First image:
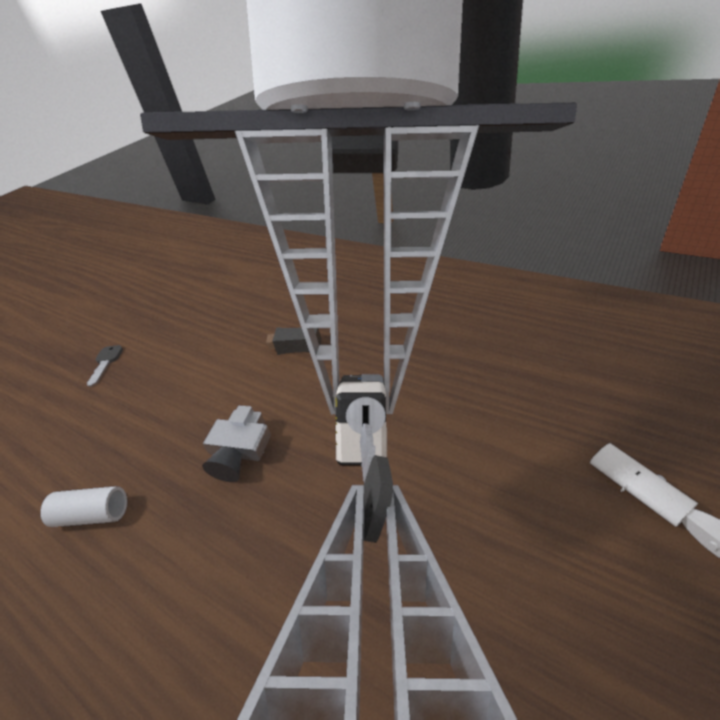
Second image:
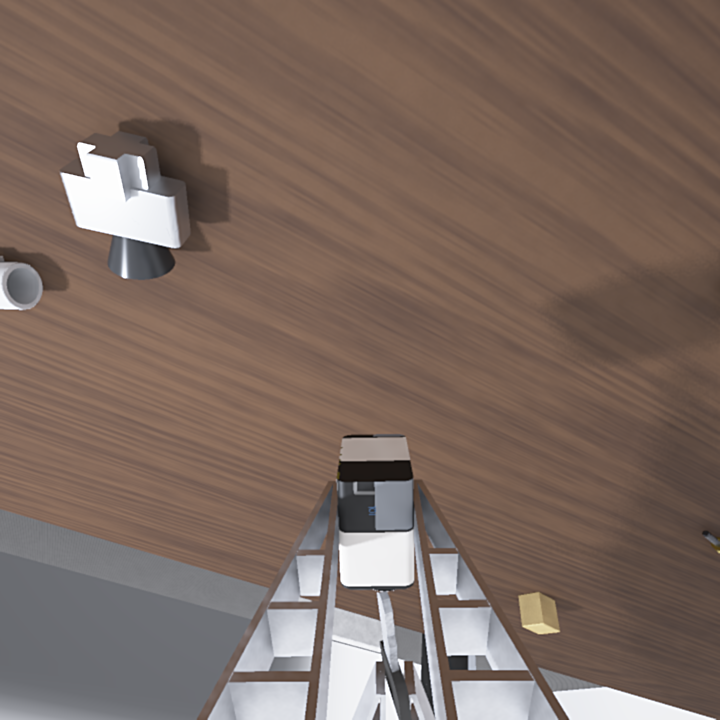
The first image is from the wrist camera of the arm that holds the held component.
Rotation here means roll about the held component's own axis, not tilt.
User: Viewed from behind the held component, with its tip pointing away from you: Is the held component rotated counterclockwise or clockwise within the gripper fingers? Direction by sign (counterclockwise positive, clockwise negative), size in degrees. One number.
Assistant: -16
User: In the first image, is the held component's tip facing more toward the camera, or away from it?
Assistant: Away
